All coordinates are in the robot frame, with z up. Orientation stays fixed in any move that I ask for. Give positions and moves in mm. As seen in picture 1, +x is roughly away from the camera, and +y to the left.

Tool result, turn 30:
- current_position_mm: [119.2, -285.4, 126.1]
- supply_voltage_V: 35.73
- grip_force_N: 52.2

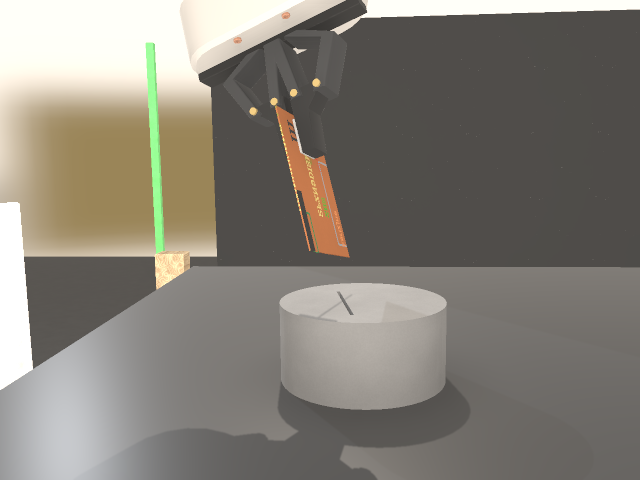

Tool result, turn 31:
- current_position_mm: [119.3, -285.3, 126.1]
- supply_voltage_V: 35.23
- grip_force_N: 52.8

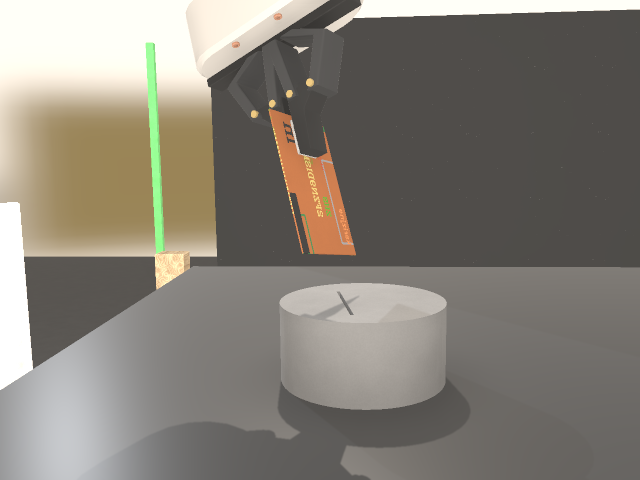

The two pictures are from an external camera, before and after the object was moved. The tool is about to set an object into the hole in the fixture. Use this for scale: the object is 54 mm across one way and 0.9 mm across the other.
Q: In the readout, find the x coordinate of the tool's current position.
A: 119.3
